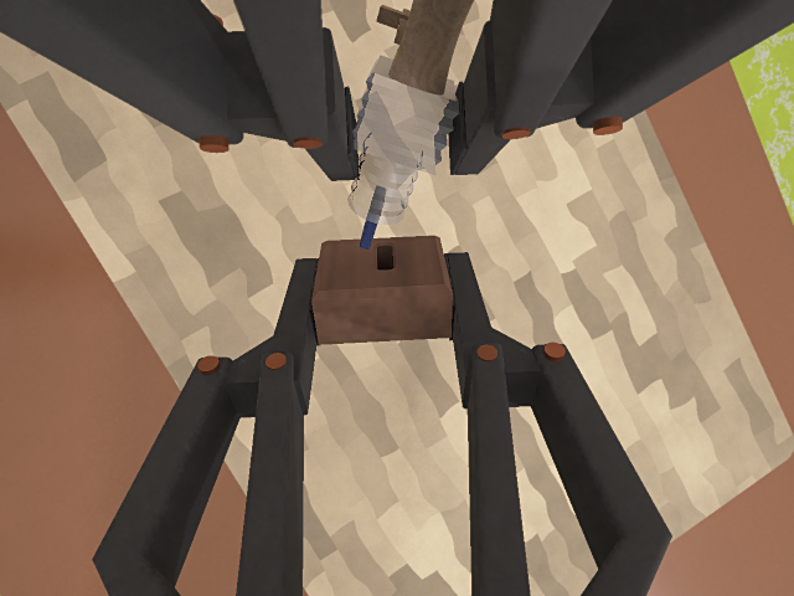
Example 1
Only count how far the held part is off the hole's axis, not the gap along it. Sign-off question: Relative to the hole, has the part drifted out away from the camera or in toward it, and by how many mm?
In toward the camera, 2 mm
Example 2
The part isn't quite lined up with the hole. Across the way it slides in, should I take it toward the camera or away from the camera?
away
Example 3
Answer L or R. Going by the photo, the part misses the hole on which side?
L
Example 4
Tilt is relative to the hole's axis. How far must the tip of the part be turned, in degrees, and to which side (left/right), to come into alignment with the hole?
19 degrees, right
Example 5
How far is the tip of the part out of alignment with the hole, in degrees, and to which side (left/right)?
19 degrees, left
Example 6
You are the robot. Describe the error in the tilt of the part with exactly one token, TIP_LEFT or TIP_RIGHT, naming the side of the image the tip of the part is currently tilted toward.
TIP_LEFT
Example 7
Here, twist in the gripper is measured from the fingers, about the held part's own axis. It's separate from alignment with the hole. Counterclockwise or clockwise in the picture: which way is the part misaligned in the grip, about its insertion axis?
clockwise
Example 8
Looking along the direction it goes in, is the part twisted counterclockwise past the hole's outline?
No.
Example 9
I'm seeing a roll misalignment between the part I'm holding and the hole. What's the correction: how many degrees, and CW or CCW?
5° CCW
